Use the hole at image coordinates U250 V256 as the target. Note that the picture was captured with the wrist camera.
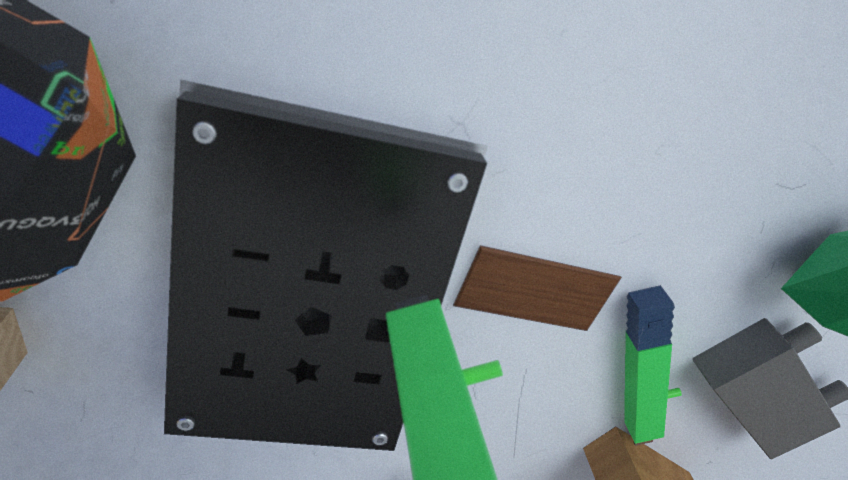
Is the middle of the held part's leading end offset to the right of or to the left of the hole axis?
Right
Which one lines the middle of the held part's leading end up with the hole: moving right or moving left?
Left
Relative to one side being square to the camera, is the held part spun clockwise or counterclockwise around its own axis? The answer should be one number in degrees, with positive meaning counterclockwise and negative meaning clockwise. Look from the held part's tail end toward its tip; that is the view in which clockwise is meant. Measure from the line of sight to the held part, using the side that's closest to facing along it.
+1
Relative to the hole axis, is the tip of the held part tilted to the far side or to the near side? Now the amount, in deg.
Far side, 1°
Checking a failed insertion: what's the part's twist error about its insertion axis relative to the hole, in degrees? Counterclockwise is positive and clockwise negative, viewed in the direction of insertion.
26°
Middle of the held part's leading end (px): (411, 300)
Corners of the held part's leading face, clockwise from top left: (395, 302), (426, 294), (427, 298), (396, 307)
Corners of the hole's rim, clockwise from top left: (234, 250), (267, 255), (267, 262), (233, 257)
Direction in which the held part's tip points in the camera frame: [-0.16, -0.47, 0.87]
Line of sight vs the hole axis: 32°
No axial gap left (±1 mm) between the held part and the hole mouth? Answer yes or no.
No
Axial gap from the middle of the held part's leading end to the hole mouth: 19.1 mm
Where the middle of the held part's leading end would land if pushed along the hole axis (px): (403, 253)
